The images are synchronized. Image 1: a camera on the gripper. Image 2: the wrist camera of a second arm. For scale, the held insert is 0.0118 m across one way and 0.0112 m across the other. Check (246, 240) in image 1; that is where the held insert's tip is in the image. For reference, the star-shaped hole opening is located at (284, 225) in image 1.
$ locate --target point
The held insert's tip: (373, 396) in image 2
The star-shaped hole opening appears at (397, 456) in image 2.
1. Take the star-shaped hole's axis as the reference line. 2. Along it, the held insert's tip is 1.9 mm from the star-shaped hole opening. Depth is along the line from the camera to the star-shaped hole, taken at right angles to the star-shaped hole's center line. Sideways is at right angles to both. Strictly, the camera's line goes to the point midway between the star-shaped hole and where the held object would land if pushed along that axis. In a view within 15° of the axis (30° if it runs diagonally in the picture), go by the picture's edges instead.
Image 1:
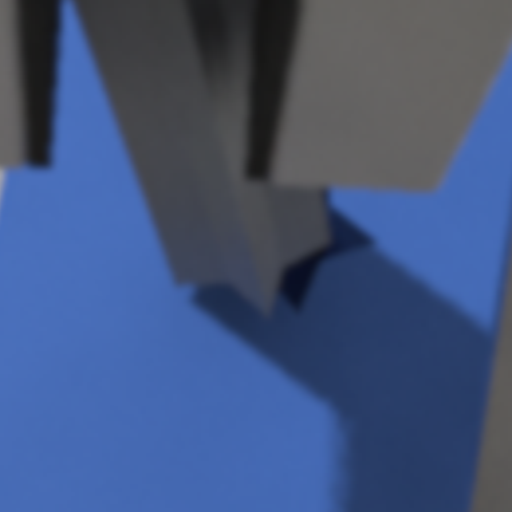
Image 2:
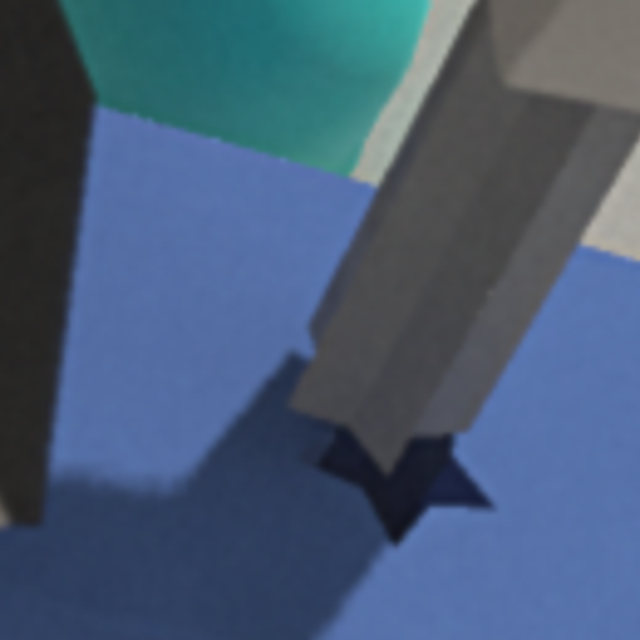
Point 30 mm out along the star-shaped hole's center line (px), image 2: (598, 151)
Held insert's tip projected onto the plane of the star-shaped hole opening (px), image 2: (362, 413)
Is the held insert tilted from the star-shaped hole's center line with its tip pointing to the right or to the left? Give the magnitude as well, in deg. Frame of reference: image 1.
5 degrees right
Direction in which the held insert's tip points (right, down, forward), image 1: [0.16, 0.30, 0.94]
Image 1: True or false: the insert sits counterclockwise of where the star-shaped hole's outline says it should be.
True.
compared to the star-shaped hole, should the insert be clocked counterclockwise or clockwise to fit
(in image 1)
clockwise
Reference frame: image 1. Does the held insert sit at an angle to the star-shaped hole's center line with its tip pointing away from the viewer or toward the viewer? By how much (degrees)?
0 degrees
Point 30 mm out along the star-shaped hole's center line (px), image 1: (294, 72)
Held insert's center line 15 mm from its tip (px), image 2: (464, 229)
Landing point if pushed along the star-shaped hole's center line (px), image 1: (245, 249)
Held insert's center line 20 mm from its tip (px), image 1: (219, 143)
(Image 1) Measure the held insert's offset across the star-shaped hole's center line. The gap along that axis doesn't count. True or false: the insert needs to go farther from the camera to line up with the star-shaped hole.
True
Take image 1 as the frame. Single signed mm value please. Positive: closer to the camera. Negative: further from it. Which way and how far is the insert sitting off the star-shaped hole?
2
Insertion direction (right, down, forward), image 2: [-0.43, 0.49, 0.76]
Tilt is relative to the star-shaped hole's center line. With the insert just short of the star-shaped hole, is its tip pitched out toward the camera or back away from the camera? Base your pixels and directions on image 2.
Out toward the camera
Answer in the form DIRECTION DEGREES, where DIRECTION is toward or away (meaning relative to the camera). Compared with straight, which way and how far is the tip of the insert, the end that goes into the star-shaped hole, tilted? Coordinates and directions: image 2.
toward 5
